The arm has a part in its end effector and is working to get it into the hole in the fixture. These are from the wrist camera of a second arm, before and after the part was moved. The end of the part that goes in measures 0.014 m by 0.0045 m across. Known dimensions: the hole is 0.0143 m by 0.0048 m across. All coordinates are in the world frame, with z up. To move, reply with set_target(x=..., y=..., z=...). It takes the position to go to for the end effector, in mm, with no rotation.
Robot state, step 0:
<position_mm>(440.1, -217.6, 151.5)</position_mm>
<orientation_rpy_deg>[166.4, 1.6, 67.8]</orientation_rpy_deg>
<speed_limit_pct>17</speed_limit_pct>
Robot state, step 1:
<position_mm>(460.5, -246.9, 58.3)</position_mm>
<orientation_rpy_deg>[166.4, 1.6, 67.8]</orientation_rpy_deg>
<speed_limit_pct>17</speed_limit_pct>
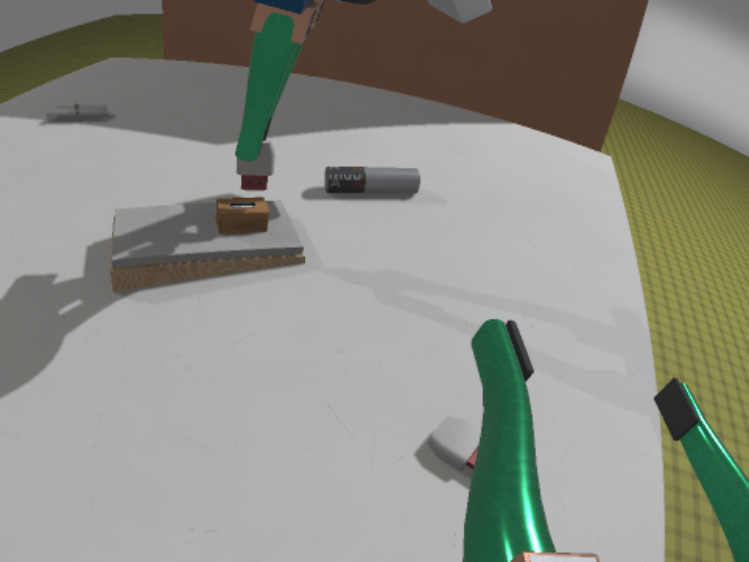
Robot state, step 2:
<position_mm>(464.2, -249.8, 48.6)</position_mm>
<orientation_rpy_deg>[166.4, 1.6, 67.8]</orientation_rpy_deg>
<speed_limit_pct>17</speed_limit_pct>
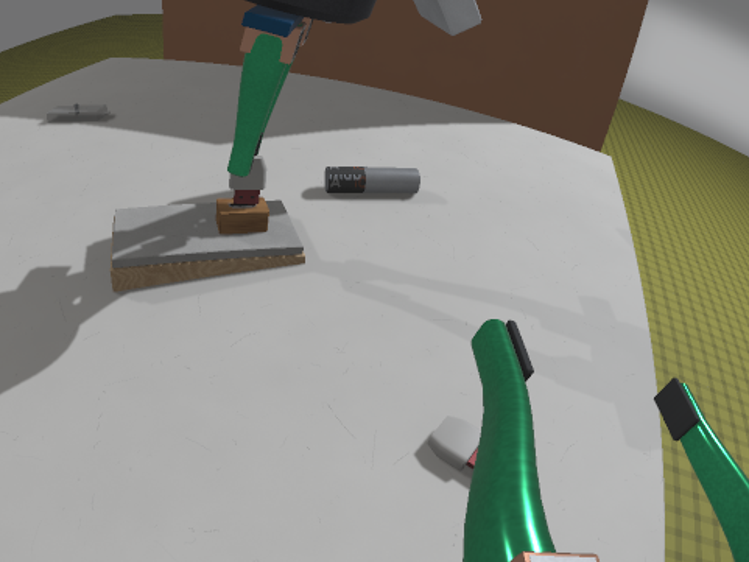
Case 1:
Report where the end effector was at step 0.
(440.1, -217.6, 151.5)
